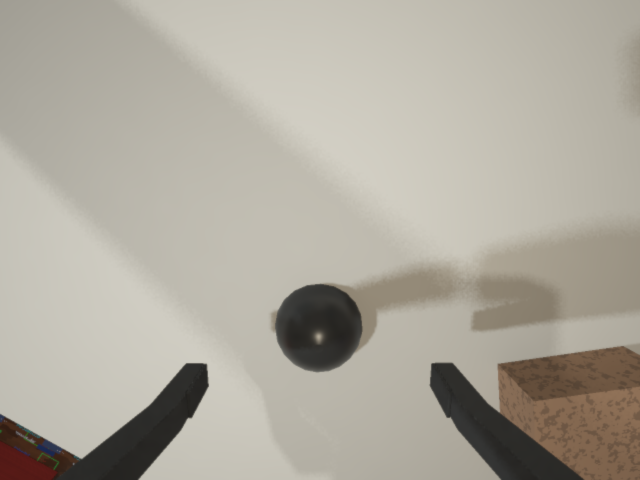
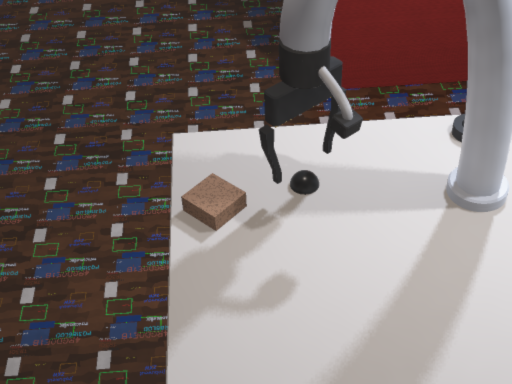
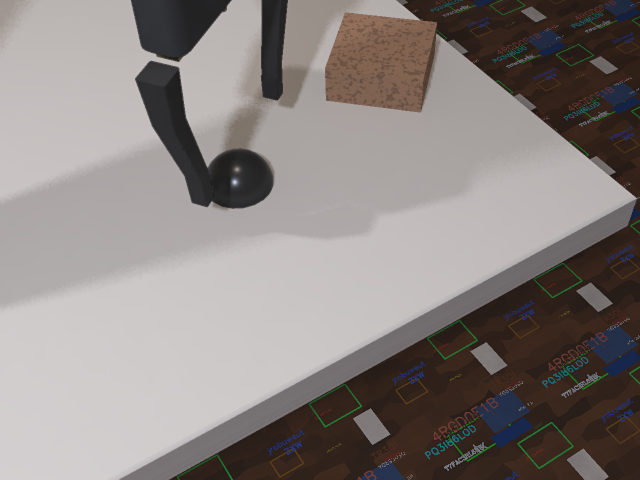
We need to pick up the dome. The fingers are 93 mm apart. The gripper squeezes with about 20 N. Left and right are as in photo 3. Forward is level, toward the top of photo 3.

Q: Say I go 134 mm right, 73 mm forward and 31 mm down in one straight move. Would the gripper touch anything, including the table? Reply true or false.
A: true
